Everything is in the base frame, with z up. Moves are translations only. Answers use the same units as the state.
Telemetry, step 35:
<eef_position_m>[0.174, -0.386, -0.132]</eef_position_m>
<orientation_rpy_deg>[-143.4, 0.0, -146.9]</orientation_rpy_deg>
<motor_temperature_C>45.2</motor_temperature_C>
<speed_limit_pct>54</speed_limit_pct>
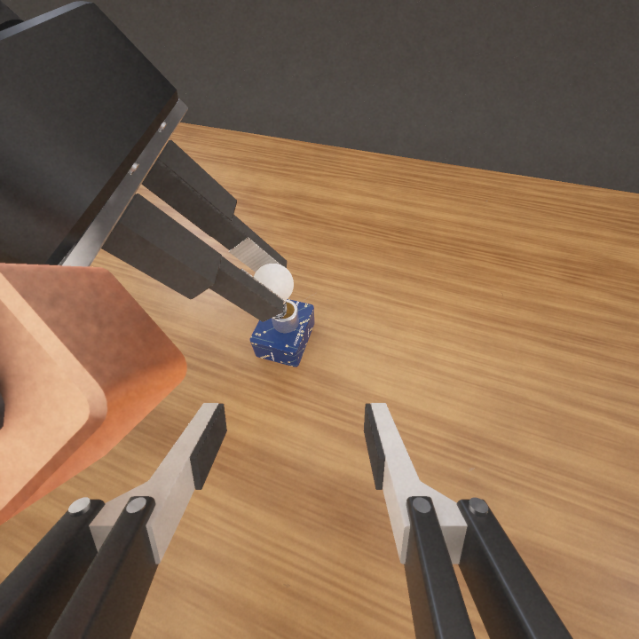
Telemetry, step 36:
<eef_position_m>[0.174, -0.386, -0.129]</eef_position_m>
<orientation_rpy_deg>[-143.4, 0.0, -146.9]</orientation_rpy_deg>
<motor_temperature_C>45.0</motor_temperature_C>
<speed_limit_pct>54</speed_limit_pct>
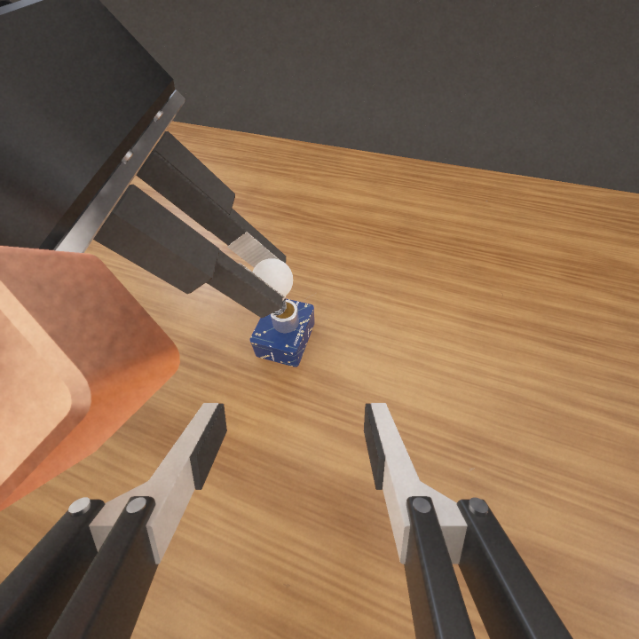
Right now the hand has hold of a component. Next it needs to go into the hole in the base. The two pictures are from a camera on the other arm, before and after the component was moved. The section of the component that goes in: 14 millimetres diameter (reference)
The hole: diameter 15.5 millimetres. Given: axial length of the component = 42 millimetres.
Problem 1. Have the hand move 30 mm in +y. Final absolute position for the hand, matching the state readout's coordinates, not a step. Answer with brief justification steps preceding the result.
Now at [0.174, -0.386, -0.129]
Move by [0.000, 0.030, 0.000]
x: 0.174 + 0.000 = 0.174
y: -0.386 + 0.030 = -0.356
z: -0.129 + 0.000 = -0.129
=> [0.174, -0.356, -0.129]

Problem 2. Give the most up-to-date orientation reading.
[-143.4, 0.0, -146.9]

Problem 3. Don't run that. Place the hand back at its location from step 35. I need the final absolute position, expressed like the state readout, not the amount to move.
[0.174, -0.386, -0.132]

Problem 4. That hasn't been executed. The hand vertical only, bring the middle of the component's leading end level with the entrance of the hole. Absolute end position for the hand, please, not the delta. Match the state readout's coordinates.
[0.174, -0.386, -0.140]
